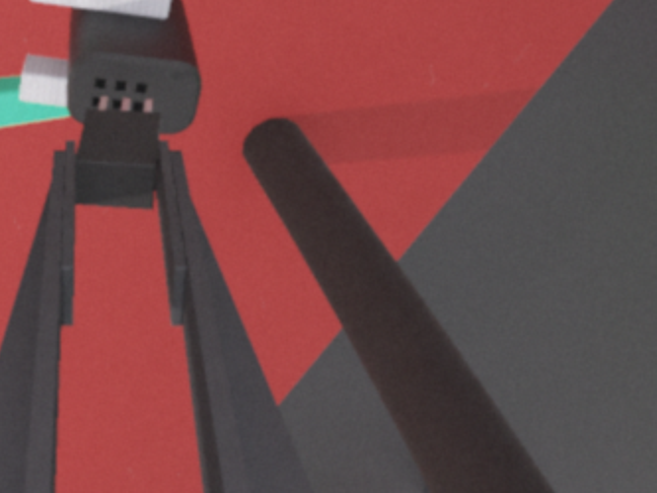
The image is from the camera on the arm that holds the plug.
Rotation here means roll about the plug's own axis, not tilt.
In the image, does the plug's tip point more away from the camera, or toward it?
Away
